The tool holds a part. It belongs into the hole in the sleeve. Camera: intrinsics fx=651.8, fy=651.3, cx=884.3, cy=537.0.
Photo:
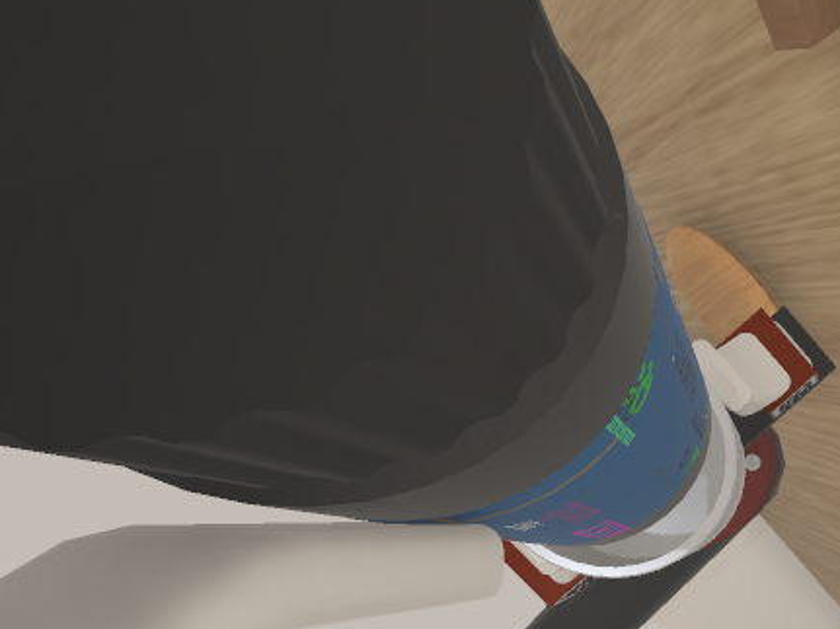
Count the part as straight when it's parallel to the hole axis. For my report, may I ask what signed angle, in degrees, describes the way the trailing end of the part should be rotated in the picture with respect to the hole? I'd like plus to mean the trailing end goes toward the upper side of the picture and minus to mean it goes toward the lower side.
-6°
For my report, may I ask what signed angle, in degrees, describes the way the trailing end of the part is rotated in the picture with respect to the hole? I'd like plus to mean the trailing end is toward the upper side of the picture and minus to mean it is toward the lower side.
+6°
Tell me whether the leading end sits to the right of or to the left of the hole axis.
right
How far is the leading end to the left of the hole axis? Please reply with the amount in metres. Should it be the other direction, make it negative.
-0.0021
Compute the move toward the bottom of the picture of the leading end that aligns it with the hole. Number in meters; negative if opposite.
0.0035
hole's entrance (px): (611, 456)
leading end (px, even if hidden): (581, 420)
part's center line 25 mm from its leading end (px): (520, 372)
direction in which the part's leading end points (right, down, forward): [-0.16, 0.06, 0.99]
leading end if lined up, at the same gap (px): (568, 442)
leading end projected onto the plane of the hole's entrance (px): (622, 438)
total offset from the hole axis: 0.0041 m
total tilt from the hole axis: 6°
